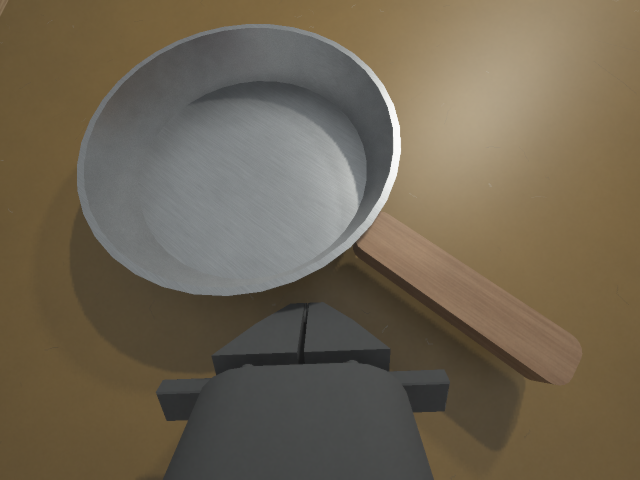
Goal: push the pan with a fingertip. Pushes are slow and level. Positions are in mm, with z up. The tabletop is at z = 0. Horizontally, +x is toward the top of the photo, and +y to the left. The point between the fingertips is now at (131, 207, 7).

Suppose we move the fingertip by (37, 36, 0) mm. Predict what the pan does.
It slides, and turns clockwise by about 15° (seen from above).

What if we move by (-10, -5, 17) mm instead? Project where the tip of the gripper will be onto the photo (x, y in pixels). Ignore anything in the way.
(317, 334)

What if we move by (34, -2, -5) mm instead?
(313, 251)
